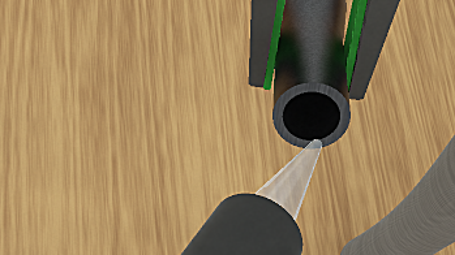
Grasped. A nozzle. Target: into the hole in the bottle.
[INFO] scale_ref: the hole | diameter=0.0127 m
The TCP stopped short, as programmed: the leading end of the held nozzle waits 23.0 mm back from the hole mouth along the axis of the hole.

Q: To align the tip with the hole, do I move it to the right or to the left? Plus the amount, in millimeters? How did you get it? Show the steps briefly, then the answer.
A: Tip at [317, 143], hole at [311, 116]
Gap along the axis ≈ 23.0 mm
Pushed straight in, it lands at [315, 87]
Its miss has a component of 4.7 px to the right
Scale that way ≈ 4.63 px/mm
Offset = 4.7 / 4.63 = 1.0 mm
So: Left, 1.0 mm
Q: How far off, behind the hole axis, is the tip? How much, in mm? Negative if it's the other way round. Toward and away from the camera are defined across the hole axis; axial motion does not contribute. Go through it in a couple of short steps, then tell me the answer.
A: Tip at [317, 143], hole at [311, 116]
Gap along the axis ≈ 23.0 mm
Pushed straight in, it lands at [315, 87]
Its miss has a component of 29.0 px toward the viewer
Scale that way ≈ 3.95 px/mm
Offset = 29.0 / 3.95 = 7.3 mm
So: -7.3
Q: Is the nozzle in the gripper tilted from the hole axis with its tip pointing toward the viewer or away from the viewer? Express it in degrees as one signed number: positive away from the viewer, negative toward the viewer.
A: 3
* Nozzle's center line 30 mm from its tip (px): [261, 227]
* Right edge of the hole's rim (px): [340, 115]
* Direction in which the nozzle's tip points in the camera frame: [0.46, -0.47, 0.75]
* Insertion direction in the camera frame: [0.13, -0.53, 0.84]
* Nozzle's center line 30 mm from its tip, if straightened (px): [320, 239]
